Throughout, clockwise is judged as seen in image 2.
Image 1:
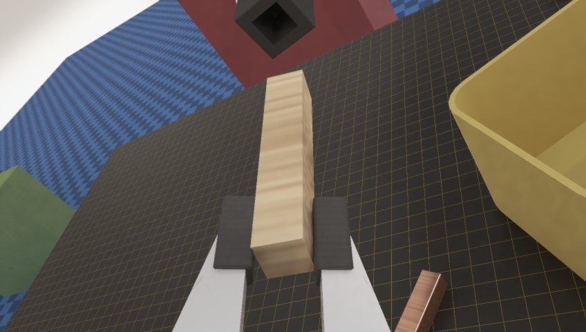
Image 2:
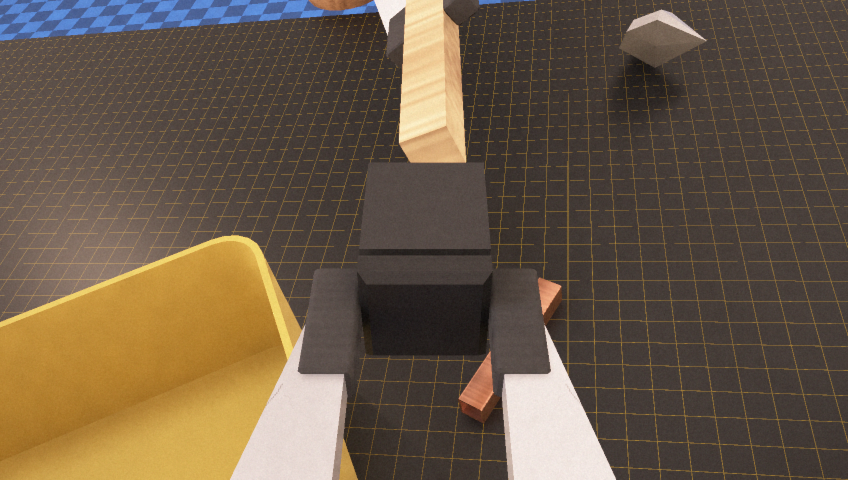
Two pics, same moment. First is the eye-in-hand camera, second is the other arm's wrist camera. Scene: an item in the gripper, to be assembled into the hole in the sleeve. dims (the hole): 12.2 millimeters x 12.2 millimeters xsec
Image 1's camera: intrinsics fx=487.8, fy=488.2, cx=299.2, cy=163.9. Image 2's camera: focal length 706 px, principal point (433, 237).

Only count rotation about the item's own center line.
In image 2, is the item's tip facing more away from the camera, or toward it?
toward
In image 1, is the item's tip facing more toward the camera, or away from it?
away
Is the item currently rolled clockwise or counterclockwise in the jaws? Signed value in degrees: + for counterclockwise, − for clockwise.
-16.7
